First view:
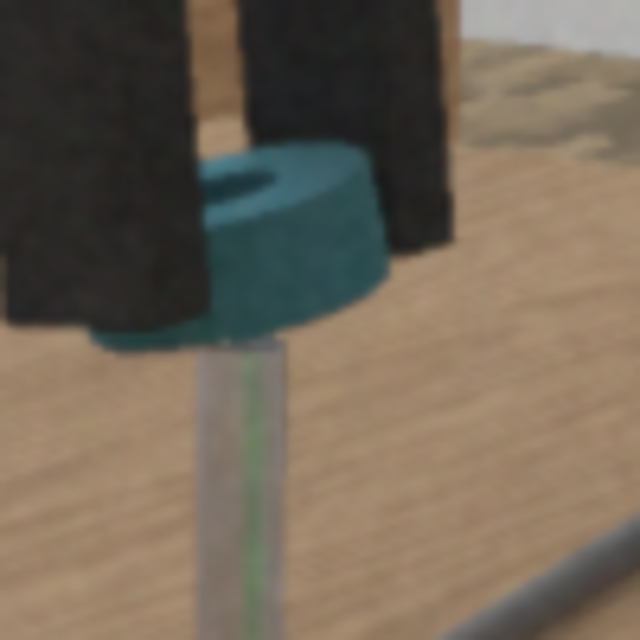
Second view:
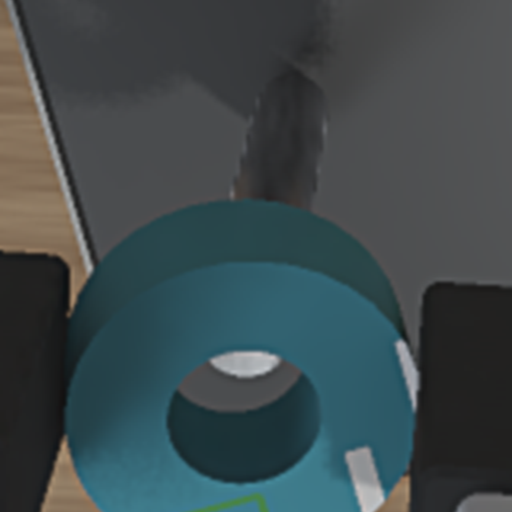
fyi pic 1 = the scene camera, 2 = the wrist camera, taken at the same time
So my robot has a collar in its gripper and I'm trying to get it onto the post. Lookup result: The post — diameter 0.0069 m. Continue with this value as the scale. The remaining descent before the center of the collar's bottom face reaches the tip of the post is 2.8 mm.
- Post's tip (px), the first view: (241, 343)
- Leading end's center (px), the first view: (240, 306)
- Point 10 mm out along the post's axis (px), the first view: (242, 213)
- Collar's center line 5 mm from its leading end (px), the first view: (226, 243)
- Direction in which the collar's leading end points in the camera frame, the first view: [0.21, 0.92, 0.34]
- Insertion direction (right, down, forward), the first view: [-0.01, 0.95, 0.31]
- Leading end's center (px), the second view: (235, 348)
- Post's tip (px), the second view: (244, 330)
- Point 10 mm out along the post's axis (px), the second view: (233, 381)
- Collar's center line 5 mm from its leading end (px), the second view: (240, 386)
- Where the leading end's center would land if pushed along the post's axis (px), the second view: (238, 334)
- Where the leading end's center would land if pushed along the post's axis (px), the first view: (240, 342)

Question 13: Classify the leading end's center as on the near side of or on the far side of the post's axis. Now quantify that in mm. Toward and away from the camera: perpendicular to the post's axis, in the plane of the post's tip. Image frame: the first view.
Far side, 0.6 mm

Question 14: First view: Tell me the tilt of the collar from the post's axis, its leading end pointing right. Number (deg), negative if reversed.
+13

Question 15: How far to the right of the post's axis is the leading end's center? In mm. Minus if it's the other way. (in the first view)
-0.1

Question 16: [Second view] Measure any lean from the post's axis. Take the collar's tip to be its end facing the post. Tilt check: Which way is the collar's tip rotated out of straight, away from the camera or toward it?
The tip is rotated 8° toward the camera.
